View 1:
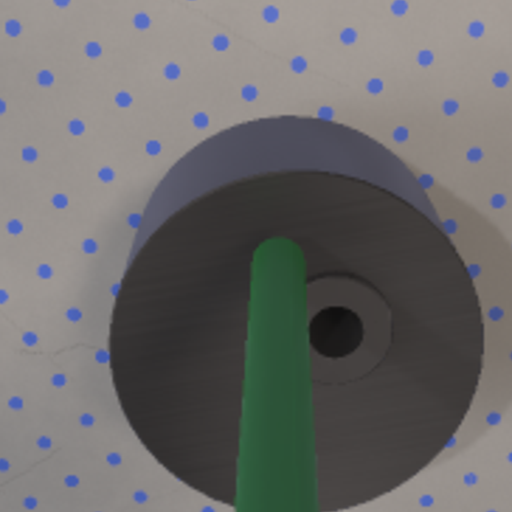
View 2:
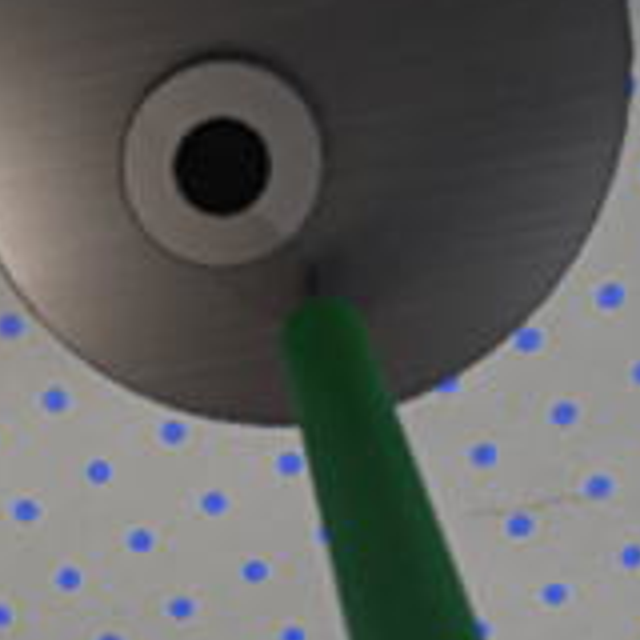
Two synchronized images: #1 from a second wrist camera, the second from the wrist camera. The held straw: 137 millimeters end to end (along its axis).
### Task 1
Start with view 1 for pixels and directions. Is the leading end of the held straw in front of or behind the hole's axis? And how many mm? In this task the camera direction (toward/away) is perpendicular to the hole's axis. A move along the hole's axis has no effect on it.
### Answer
17 mm in front
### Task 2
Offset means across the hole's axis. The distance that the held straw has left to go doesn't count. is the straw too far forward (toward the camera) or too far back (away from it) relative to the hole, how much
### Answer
too far forward, 17 mm
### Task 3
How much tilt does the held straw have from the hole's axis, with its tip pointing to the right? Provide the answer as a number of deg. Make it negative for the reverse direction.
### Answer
1
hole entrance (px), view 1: (335, 332)
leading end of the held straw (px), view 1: (278, 262)
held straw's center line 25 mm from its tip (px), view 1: (278, 316)
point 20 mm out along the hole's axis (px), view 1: (344, 378)
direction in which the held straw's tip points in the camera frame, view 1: [0.01, -0.37, 0.93]
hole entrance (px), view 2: (221, 167)
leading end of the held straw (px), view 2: (322, 339)
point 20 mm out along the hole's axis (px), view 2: (224, 210)
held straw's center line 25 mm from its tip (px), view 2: (346, 416)
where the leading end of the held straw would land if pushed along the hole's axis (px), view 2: (318, 320)
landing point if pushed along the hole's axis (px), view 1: (277, 248)
